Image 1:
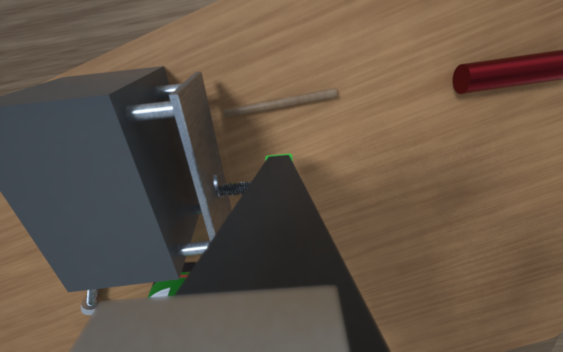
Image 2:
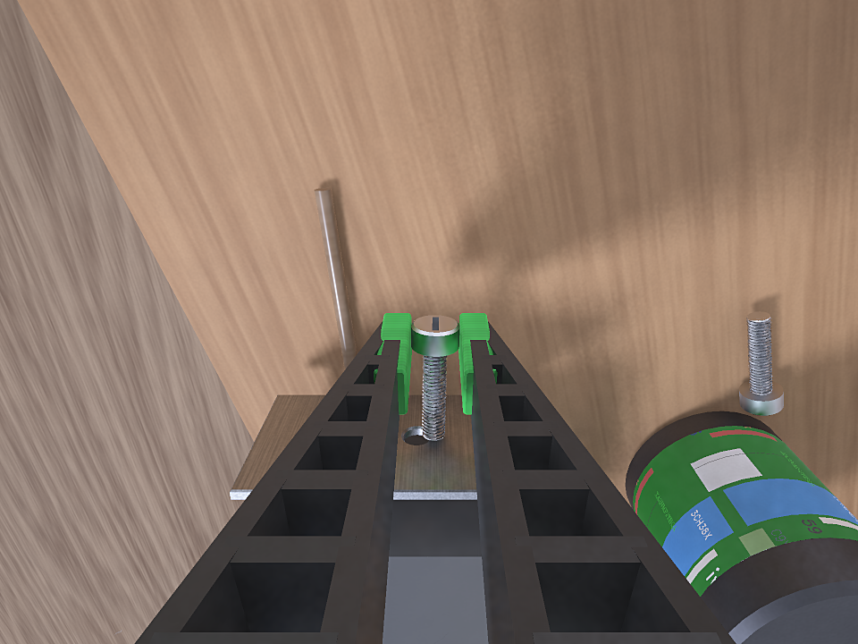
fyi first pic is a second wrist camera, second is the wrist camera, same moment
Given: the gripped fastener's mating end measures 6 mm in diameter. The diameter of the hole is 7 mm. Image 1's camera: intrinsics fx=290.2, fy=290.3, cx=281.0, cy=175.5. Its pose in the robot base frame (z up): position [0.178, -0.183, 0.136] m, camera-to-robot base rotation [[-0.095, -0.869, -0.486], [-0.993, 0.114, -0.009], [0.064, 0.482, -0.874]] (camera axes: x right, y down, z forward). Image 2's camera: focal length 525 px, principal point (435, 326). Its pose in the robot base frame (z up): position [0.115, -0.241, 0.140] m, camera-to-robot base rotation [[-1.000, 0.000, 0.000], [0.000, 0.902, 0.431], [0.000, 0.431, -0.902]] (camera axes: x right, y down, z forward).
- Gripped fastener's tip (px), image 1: (218, 191)
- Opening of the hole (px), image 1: (216, 182)
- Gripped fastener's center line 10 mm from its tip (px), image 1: (242, 188)
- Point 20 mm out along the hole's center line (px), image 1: (263, 176)
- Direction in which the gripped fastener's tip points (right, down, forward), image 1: [-0.99, 0.11, -0.04]
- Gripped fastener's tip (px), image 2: (433, 434)
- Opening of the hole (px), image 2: (416, 435)
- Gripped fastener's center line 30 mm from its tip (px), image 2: (435, 327)
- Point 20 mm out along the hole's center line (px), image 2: (415, 367)
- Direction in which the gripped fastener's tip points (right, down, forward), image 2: [-0.02, 0.91, 0.40]
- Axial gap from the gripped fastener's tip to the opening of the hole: 0.2 mm
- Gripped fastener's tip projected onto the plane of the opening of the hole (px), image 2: (433, 435)
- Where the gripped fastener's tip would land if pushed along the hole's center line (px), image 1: (218, 191)
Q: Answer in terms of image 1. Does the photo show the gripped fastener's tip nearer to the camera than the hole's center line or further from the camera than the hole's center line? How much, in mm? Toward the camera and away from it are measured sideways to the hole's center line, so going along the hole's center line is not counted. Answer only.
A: Further, 2.1 mm
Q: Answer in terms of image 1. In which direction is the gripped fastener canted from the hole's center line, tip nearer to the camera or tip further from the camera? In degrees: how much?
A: Nearer, 2 degrees
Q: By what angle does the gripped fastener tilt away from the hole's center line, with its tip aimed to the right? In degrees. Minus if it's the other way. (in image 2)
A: -1
